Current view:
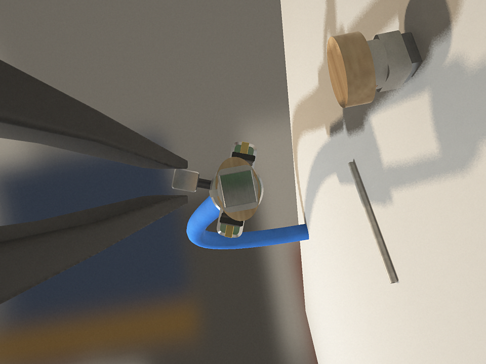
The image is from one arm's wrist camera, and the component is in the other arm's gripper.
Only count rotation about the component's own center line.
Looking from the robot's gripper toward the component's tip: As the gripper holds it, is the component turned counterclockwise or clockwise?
Clockwise
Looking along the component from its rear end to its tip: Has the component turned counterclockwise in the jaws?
No
